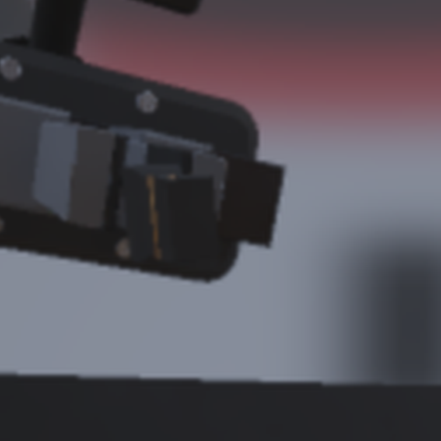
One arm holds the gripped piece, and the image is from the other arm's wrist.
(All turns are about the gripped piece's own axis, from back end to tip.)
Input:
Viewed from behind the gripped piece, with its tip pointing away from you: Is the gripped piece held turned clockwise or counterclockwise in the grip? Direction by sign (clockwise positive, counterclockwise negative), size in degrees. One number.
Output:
14
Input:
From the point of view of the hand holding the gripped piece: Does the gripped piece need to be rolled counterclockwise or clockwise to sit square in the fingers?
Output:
counterclockwise
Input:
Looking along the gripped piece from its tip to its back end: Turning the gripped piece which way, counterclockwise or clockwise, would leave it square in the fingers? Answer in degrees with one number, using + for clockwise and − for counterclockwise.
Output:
14
